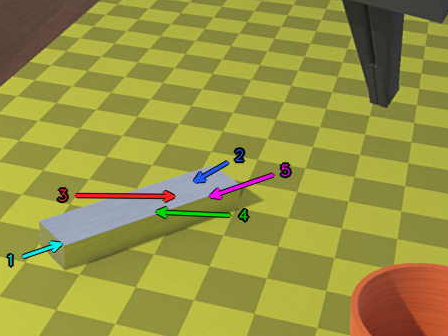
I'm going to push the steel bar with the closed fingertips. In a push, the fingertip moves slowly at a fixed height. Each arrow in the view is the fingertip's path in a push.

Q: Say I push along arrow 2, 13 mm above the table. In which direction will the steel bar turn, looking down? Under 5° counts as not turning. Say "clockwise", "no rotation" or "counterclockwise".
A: no rotation
